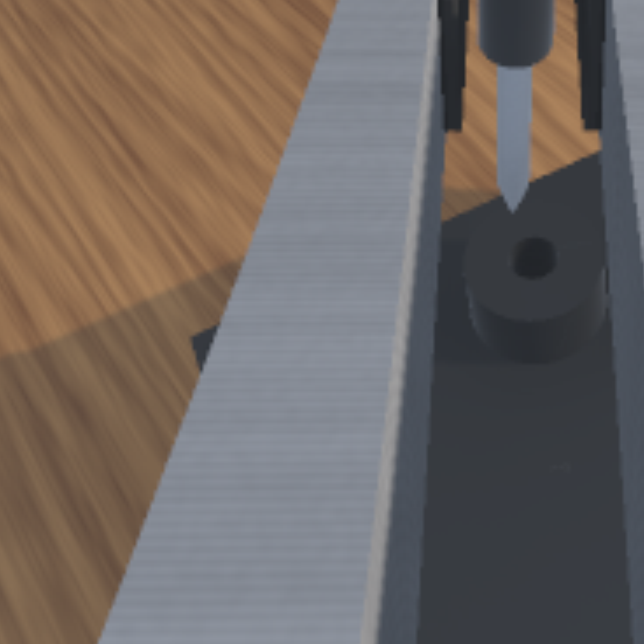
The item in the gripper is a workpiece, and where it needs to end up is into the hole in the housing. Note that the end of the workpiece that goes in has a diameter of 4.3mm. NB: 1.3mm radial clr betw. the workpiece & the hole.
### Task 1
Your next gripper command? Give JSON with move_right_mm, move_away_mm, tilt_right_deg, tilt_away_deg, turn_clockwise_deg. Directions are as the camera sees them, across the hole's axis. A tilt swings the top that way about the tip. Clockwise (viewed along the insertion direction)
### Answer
{"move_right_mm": 2.1, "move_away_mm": -0.3, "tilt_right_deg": -5, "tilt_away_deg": 6, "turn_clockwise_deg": 0}

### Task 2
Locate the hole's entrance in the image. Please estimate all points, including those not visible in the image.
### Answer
[533, 257]

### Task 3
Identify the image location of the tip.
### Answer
[512, 210]

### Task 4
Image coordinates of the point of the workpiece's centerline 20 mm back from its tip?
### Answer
[514, 115]

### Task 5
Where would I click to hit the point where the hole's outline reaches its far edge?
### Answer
[530, 237]

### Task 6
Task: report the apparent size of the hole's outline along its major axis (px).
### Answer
49

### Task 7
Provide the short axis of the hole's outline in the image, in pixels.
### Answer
42

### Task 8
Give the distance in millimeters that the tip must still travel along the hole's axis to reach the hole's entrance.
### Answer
9.8 mm

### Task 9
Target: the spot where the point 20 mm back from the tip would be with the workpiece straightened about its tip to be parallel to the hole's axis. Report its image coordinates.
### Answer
[499, 104]

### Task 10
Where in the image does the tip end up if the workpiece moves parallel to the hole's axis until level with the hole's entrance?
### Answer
[518, 257]

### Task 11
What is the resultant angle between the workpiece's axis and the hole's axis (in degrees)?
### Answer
8
